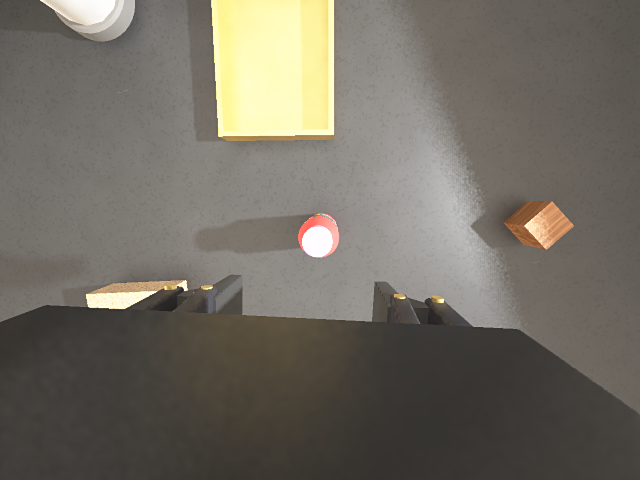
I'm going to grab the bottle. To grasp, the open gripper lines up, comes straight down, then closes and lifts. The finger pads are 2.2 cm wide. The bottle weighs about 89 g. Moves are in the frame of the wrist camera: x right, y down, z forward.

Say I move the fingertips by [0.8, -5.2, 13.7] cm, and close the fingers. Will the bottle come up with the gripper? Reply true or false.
false

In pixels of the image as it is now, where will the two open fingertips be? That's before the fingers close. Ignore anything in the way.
[287, 217] and [355, 220]

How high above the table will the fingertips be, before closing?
8.0 cm
